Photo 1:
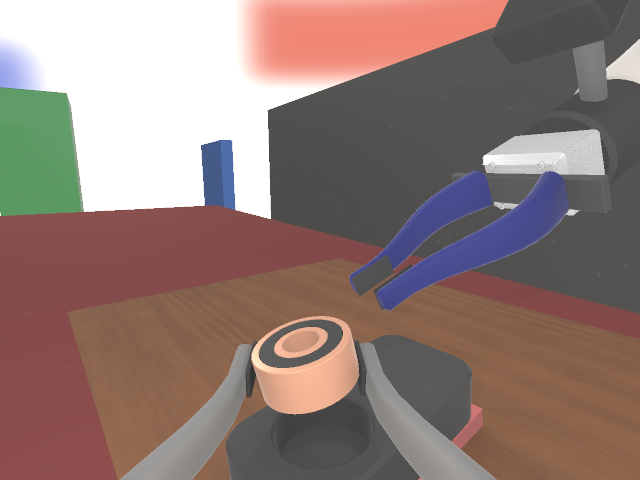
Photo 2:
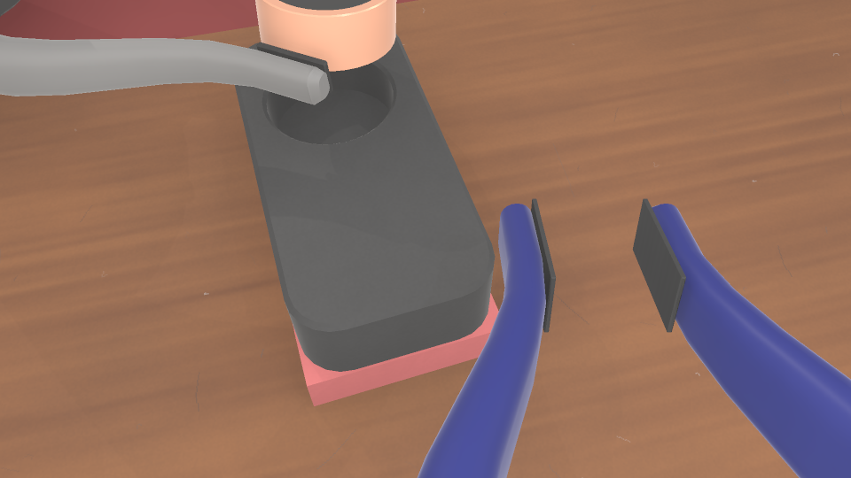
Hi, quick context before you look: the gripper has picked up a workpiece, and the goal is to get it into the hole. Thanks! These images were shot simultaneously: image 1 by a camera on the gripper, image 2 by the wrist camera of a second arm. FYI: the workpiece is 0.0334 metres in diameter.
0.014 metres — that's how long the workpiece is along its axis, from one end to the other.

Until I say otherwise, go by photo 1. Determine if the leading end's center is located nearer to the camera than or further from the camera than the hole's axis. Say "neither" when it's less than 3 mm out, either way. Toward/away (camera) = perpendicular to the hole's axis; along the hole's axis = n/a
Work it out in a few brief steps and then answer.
Photo 1: leading end at [311, 377], hole at [322, 426]
Photo 2: leading end at [328, 33], hole at [329, 94]
Let g be the gap along the axis, d the offset away from photo 1's camera, and s the offset to the right in photo 1
s ≈ -2.5 mm
In photo 1 it looks 15.0 mm out along the axis: 0.75 g + 0.66 d + 0.01 s = 15.0
In photo 2 it looks 14.8 mm out along the axis: 0.73 g - 0.36 d - 0.58 s = 14.8
Solving: g = 18.9 mm, d = 1.3 mm
Answer: neither
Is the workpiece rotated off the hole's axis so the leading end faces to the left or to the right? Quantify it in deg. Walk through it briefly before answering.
Leading end at [311, 377]
10 mm back along its center line: [303, 351]
If it were straight, that would be at [308, 351]
The difference has a component of 4.9 px to the left
At about 3.03 px/mm, that's 4.9 / 3.03 = 1.6 mm
Its back end leans asin(1.6 / 10) = 9° that way, so its leading end points to the right
Answer: 9° right
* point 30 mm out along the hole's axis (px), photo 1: [316, 349]
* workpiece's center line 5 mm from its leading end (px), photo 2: [327, 15]
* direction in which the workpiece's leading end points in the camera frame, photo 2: [-0.05, 0.69, 0.73]
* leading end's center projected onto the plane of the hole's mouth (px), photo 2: [337, 89]
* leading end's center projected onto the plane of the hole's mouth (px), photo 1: [315, 424]
